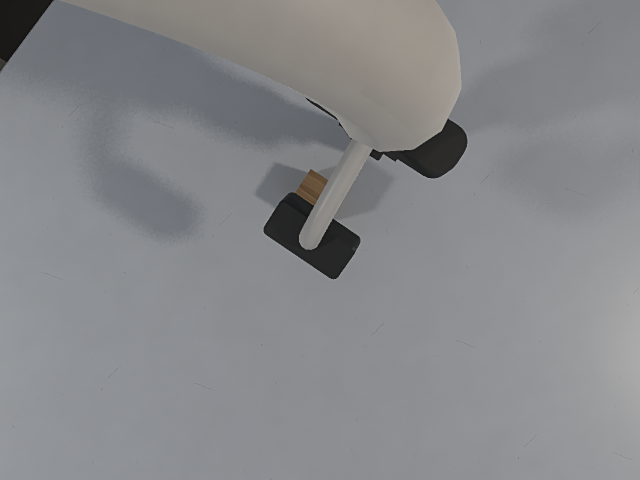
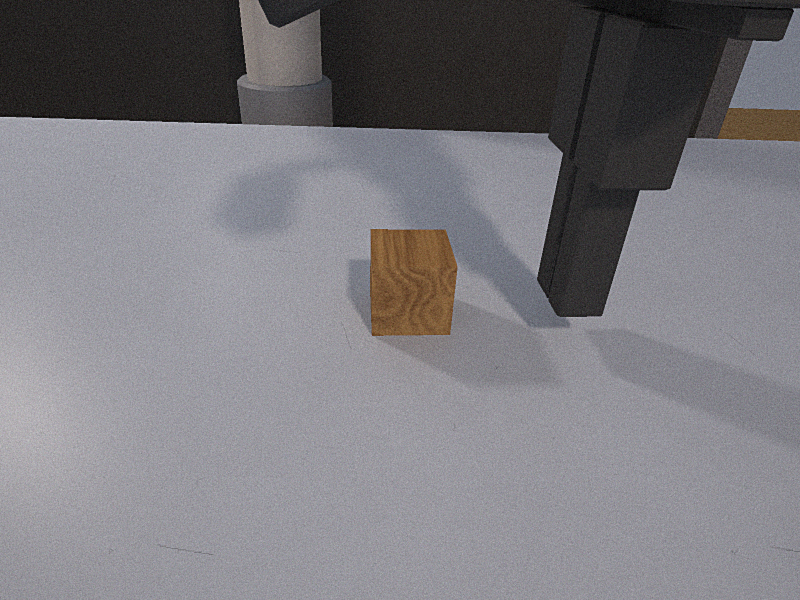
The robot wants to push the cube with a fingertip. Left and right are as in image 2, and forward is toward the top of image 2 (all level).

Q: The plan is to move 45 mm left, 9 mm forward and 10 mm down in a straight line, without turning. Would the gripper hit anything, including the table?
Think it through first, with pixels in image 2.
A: Path of the gripper's tip: [567, 296] to [448, 302]
Height above the table: 16 mm to 5 mm
After 40 mm, a finger hits the cube at [455, 266].
Answer: Yes
